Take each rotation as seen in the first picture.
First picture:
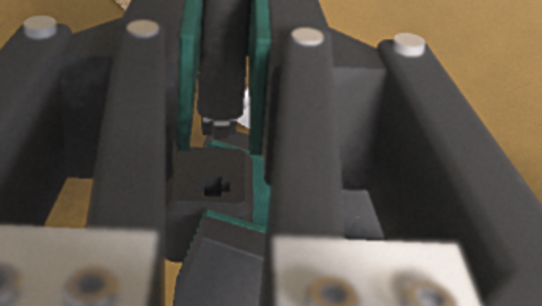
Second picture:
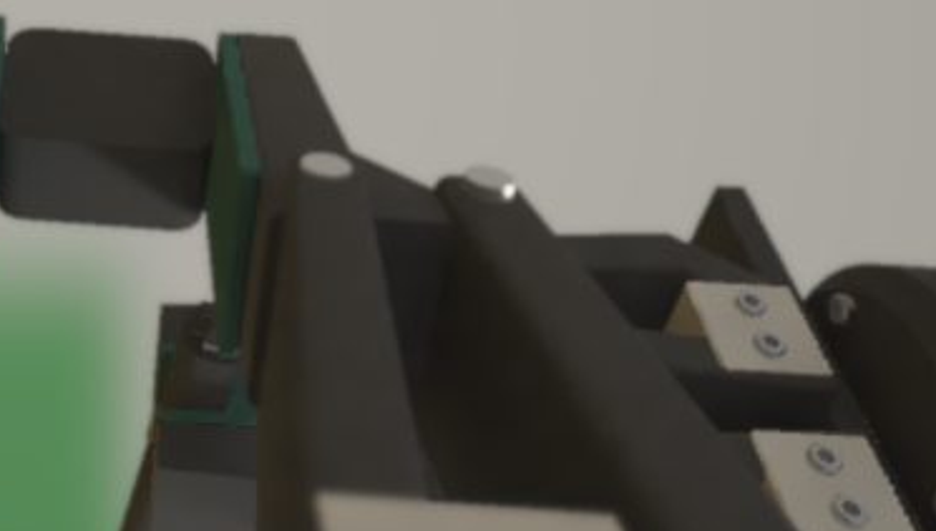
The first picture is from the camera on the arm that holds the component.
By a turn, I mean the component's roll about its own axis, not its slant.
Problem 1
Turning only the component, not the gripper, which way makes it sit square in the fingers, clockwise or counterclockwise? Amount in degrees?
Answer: Clockwise, 10 degrees
